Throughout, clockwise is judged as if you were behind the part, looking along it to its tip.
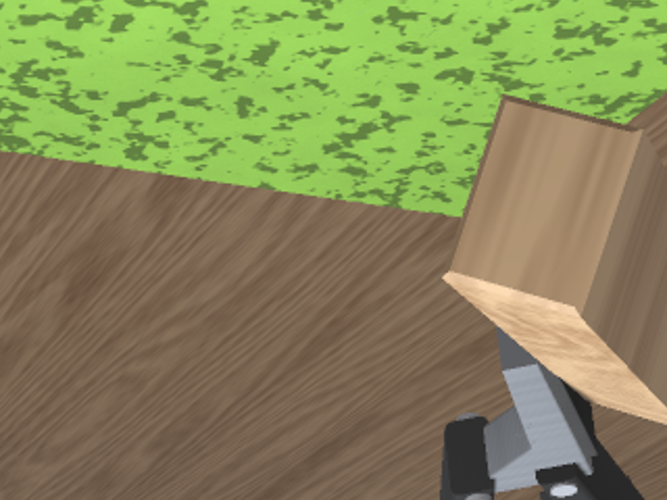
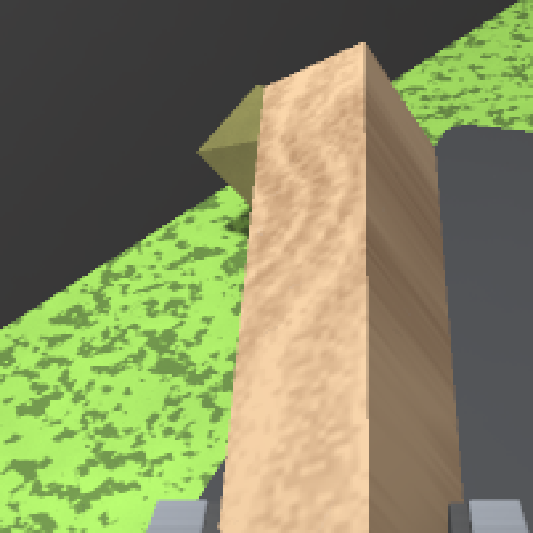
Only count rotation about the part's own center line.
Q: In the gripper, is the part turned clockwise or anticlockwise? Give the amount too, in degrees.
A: anticlockwise, 28°
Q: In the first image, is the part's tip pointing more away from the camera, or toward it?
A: toward
